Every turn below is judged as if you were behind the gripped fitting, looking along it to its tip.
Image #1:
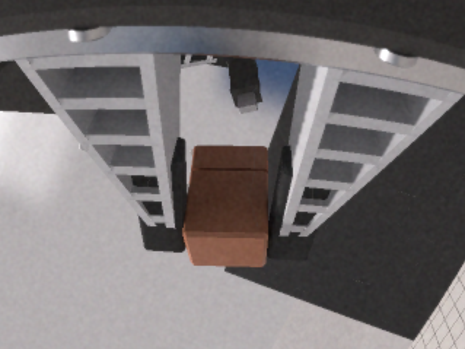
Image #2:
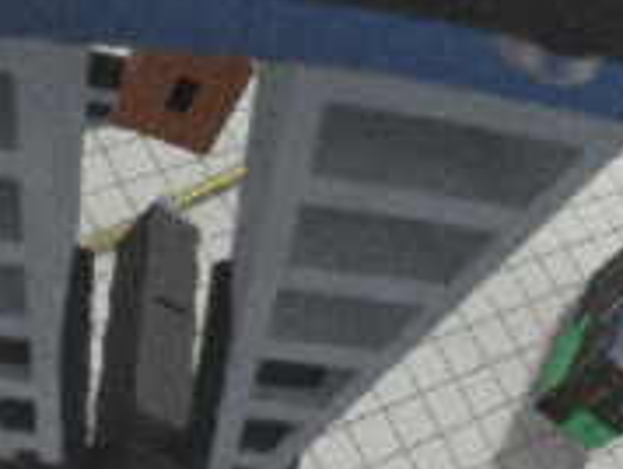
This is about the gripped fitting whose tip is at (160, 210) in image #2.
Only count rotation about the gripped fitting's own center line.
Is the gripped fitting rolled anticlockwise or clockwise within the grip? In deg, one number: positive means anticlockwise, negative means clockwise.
-30
